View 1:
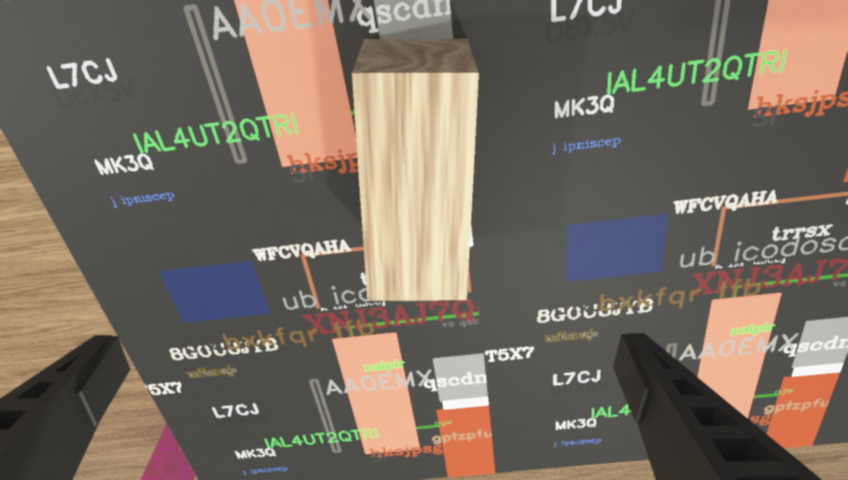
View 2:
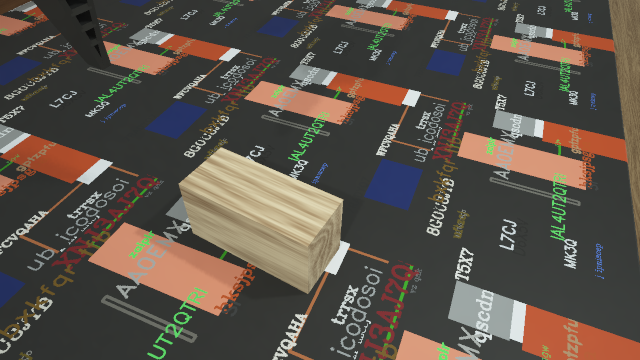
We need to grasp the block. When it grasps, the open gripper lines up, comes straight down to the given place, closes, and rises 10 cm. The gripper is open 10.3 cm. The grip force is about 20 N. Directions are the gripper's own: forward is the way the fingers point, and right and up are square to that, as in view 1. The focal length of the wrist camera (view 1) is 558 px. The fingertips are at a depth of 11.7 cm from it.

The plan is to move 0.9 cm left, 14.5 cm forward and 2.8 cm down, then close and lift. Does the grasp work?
Yes.

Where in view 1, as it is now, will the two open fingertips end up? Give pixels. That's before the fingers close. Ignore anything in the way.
(263, 173) and (489, 173)
